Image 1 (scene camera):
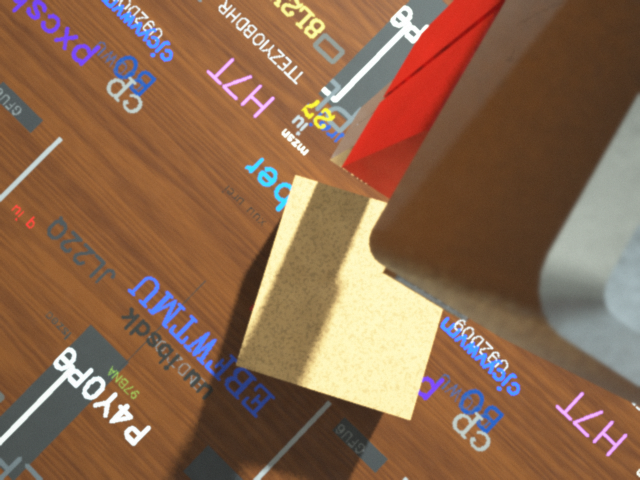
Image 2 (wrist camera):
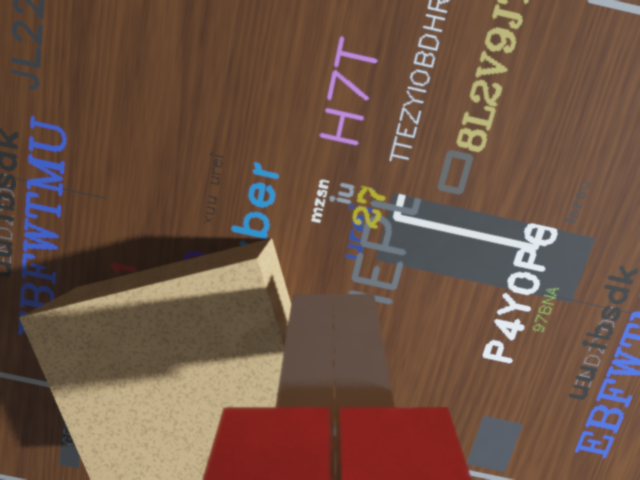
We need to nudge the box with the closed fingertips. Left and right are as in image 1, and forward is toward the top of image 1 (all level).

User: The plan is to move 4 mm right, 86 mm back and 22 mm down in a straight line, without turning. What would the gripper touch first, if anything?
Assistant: The box
